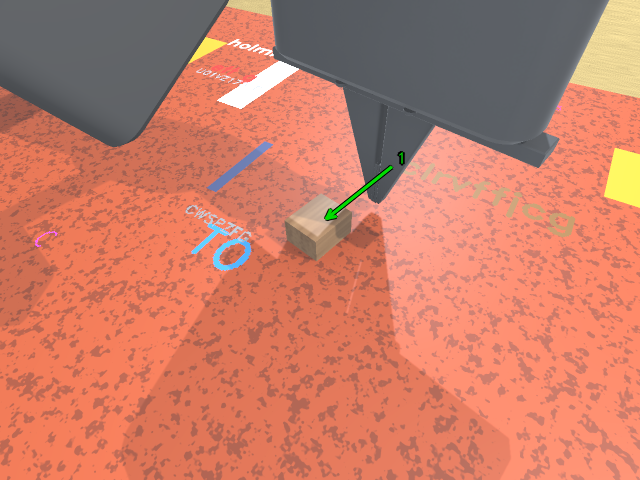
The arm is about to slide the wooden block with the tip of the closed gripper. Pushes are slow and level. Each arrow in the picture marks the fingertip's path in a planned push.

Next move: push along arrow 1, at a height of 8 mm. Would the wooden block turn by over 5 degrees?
No
